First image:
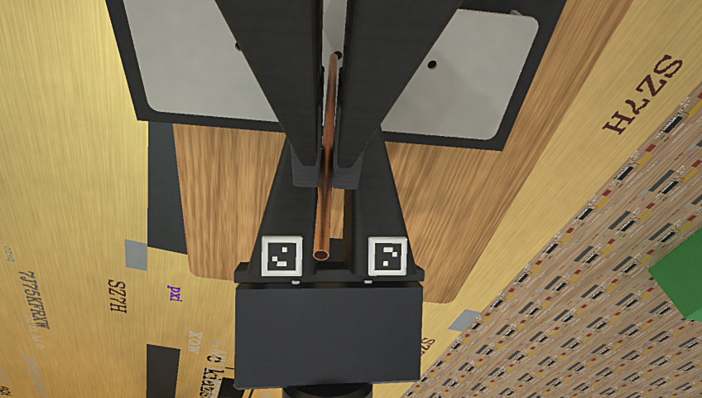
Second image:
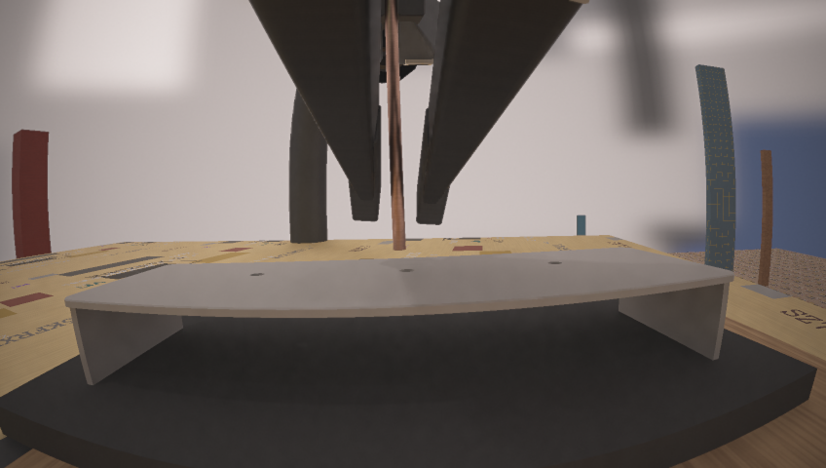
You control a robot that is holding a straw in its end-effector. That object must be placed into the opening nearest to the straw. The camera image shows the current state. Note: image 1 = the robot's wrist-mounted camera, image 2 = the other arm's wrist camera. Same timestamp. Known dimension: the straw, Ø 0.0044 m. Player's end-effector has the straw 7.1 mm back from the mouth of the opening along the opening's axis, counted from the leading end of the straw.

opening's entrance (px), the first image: (337, 55)
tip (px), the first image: (333, 57)
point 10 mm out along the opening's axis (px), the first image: (337, 62)
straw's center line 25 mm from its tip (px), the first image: (332, 78)
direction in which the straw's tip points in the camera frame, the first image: [0.01, -0.68, 0.74]
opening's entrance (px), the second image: (407, 270)
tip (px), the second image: (399, 249)
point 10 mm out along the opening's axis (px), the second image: (406, 241)
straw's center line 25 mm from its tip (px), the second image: (396, 175)
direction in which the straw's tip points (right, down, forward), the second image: [0.04, 0.99, 0.14]
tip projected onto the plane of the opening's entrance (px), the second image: (400, 269)
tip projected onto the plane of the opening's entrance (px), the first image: (333, 52)
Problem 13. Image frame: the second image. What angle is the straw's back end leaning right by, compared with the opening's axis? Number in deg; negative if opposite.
0
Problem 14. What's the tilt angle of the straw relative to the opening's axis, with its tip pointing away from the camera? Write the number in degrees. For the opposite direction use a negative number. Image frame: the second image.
3
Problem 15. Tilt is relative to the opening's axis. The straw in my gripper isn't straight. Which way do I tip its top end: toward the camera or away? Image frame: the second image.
Away from the camera.
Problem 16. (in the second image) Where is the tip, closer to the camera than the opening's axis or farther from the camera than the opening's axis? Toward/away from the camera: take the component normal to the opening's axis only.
farther
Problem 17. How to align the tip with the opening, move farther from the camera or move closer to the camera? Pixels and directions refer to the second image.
closer
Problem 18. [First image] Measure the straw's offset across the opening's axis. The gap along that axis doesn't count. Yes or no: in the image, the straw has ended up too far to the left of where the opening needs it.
Yes
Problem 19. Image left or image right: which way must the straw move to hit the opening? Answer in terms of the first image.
Image right
